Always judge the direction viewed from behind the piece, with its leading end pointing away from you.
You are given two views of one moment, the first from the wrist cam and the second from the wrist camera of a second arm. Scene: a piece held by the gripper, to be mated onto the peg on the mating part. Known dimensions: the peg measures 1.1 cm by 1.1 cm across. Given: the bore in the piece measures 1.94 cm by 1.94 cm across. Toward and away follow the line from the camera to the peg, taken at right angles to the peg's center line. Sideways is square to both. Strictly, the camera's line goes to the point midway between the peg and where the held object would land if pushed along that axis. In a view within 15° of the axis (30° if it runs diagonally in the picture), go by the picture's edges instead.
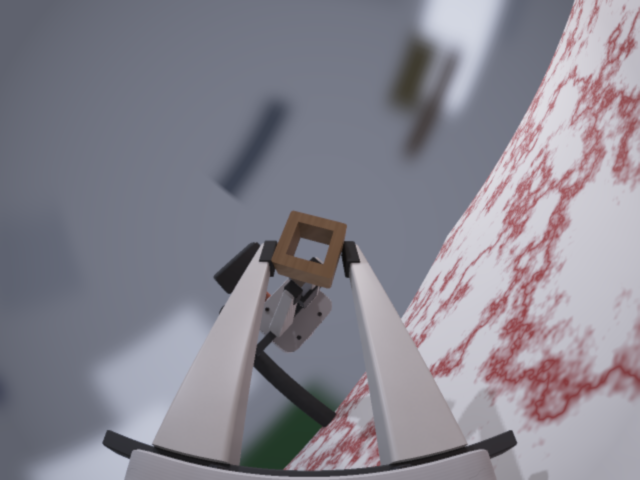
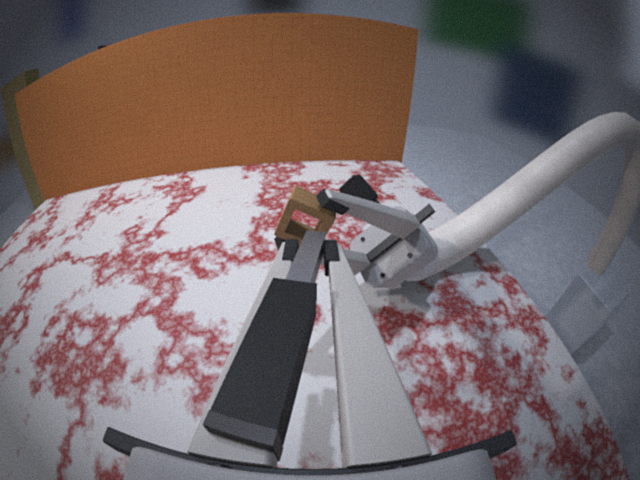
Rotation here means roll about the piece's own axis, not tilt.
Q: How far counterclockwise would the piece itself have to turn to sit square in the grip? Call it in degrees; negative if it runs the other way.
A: 17
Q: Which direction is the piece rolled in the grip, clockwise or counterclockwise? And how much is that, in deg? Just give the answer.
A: 17° clockwise
